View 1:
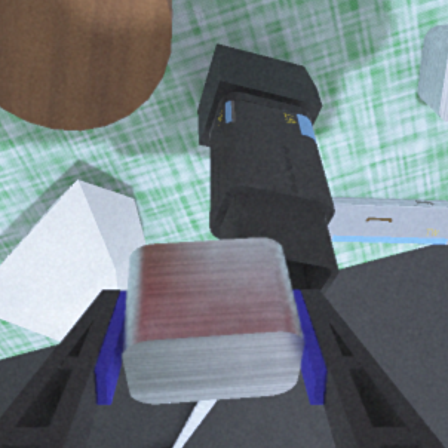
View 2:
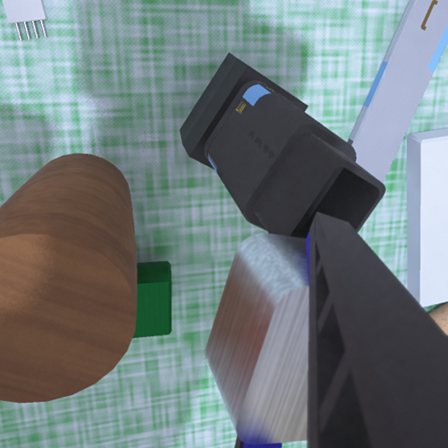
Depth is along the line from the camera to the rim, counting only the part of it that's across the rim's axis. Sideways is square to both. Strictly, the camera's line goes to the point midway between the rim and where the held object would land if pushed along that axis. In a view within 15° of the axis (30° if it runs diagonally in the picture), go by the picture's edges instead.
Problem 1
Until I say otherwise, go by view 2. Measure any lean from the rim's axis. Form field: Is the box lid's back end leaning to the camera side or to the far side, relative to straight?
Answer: The back end leans 2° to the camera side.
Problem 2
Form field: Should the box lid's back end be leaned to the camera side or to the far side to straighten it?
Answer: The back end should be leaned 2° to the far side.
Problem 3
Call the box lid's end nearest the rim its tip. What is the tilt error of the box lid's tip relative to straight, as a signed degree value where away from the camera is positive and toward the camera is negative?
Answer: +2°
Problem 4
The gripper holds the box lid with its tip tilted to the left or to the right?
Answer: The tip is tilted to the left.
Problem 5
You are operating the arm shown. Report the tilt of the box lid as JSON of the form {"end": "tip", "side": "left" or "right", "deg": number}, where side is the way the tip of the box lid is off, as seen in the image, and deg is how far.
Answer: {"end": "tip", "side": "left", "deg": 4}
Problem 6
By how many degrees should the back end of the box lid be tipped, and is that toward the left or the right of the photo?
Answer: 4°, toward the left.
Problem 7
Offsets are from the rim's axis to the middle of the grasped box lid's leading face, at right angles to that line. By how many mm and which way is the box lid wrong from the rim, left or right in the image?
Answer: 21.5 mm left
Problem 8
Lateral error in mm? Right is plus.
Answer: -21.5 mm
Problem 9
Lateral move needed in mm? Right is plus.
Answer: 21.5 mm
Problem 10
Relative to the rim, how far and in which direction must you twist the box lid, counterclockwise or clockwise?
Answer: Twist it 16° clockwise.
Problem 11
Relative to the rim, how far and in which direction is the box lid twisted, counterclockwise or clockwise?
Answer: It's twisted 16° counterclockwise.
